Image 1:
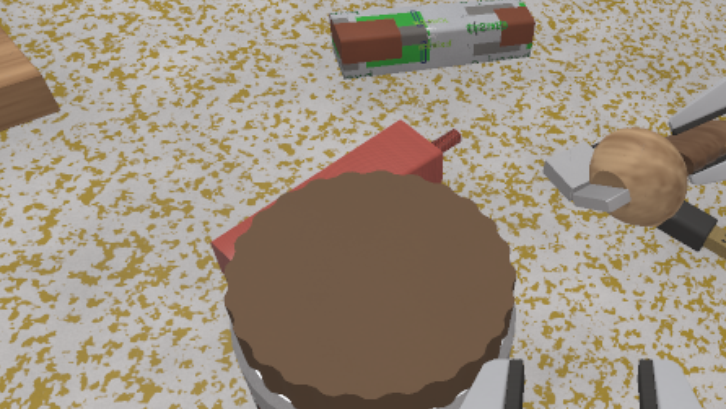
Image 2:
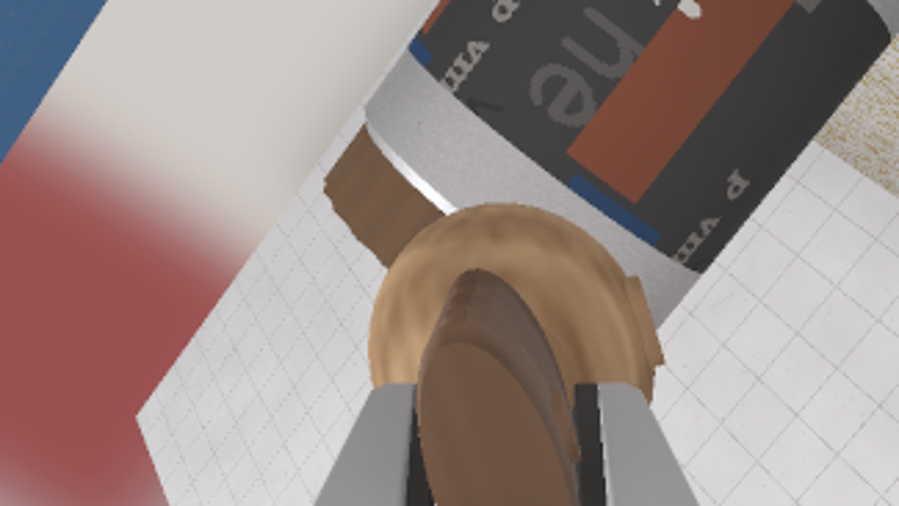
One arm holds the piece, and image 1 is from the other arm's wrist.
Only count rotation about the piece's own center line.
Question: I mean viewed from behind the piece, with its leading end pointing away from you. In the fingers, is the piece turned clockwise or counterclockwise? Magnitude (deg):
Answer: 18 deg counterclockwise
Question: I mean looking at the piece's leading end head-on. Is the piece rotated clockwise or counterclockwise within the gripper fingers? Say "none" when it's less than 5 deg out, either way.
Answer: Clockwise
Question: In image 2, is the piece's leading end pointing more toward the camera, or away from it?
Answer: Away
